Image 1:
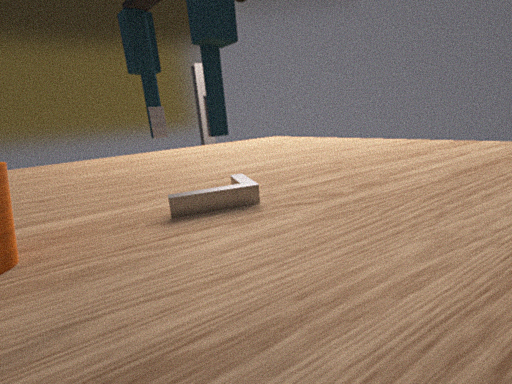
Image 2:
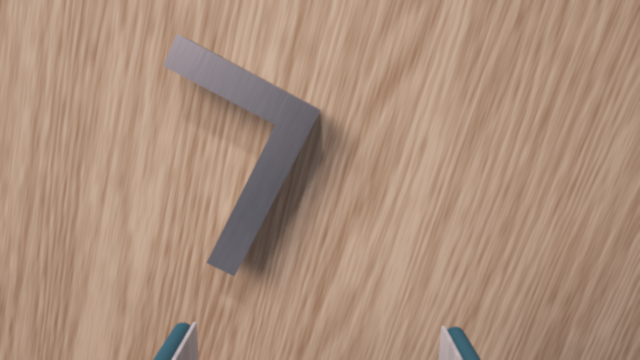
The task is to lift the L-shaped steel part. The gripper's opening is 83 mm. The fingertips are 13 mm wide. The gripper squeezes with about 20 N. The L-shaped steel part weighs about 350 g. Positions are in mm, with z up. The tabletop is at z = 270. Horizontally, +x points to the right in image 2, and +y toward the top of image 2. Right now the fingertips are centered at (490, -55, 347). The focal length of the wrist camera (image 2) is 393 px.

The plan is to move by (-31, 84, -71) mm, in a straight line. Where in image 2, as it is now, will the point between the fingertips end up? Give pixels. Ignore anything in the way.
(254, 94)

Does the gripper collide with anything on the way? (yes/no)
no
